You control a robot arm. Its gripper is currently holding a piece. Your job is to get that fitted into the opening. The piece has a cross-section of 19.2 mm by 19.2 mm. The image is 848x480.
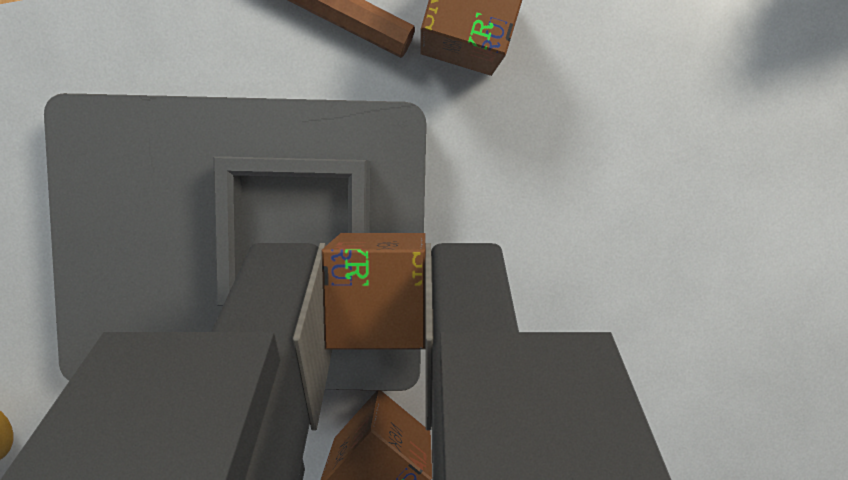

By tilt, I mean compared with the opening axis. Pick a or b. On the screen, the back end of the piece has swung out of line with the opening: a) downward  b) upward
a

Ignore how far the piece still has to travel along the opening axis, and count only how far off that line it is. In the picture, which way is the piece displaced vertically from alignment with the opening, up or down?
Down

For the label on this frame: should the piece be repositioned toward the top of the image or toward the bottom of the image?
Top

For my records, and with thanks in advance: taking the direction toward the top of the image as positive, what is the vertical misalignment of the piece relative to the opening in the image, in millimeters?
-9.1 mm

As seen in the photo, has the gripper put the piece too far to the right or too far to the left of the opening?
It has put it too far to the right.

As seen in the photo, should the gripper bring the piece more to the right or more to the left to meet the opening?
It should bring it more to the left.
